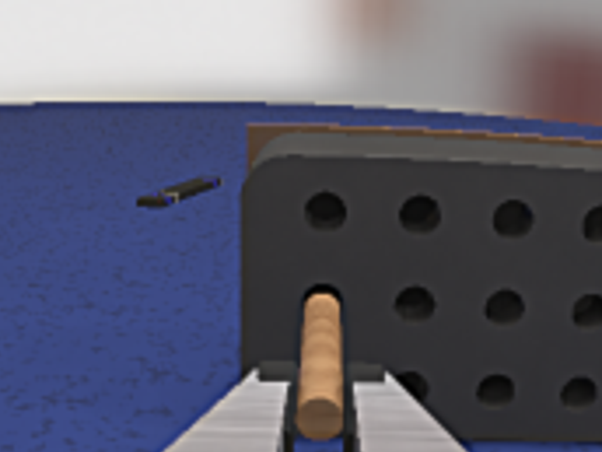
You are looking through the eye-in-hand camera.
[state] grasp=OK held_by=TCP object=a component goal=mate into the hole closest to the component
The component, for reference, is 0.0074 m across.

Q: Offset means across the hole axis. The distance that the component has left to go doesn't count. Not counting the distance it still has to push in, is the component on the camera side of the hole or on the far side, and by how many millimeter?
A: On the camera side, 4.4 mm.

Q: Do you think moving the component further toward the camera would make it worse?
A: Yes
